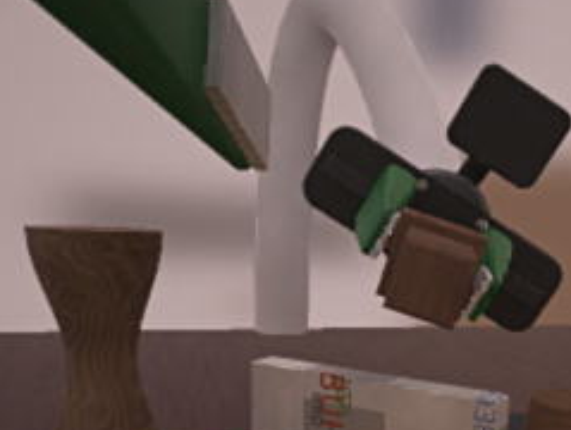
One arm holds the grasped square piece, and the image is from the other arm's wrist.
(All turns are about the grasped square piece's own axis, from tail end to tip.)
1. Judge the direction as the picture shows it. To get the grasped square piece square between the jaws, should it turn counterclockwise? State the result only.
No
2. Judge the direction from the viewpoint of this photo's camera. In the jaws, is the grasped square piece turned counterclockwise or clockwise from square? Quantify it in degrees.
Counterclockwise, 14°
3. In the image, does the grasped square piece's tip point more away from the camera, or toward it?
Toward
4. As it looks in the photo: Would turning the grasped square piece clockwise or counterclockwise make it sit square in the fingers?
Clockwise
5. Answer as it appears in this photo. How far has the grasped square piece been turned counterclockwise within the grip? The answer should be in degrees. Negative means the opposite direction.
14
